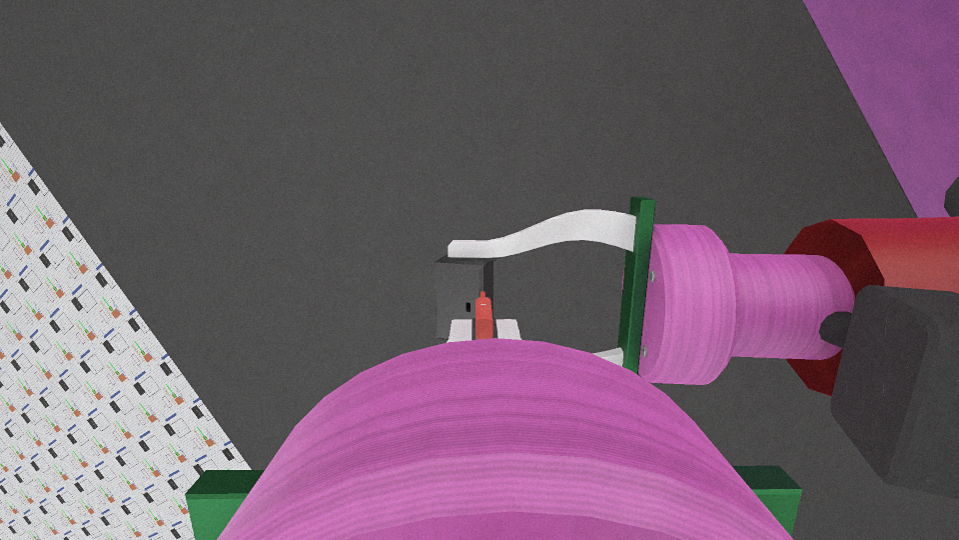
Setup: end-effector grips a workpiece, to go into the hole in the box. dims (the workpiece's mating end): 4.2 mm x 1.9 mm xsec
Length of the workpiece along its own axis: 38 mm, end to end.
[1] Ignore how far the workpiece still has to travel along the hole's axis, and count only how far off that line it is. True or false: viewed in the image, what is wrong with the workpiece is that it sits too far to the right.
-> True
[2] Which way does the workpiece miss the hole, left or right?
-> right
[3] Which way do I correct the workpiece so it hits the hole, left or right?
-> left
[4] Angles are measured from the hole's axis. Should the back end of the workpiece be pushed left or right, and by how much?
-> Left, 17°
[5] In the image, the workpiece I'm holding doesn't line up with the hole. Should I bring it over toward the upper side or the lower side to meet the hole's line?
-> lower
